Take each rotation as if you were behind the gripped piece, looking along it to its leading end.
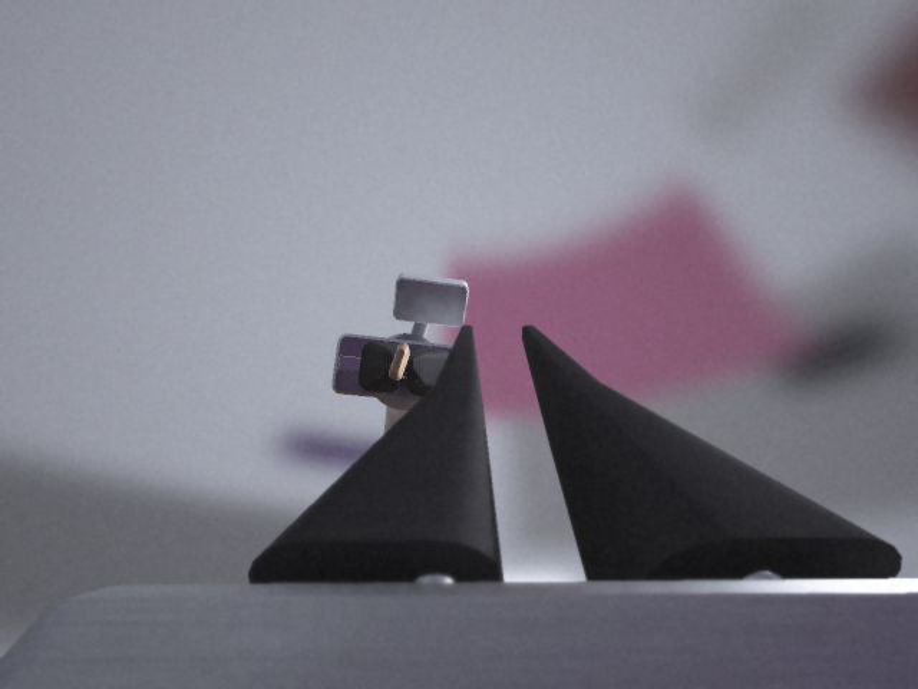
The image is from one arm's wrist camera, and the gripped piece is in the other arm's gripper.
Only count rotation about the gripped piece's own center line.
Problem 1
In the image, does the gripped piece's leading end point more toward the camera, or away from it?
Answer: toward
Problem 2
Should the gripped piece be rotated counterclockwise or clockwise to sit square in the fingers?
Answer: clockwise
